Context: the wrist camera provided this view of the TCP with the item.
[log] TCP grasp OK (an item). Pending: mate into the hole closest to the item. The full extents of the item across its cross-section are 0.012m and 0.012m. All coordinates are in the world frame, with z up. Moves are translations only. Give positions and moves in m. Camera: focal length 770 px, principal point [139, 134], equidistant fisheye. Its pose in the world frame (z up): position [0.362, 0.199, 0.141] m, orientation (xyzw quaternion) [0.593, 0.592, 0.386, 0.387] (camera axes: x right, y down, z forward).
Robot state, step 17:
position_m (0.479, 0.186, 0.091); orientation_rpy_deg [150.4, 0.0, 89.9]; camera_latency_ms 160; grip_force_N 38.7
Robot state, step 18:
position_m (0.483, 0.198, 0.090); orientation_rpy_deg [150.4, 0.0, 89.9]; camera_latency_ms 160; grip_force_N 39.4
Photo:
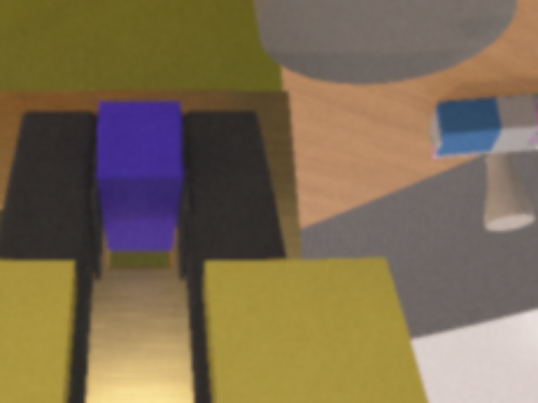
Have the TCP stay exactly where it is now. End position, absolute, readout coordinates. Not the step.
(0.483, 0.198, 0.090)

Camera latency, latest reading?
160 ms

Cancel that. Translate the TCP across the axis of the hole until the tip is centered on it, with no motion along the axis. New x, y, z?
(0.483, 0.198, 0.090)

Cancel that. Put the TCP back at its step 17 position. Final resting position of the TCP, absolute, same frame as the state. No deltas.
(0.479, 0.186, 0.091)
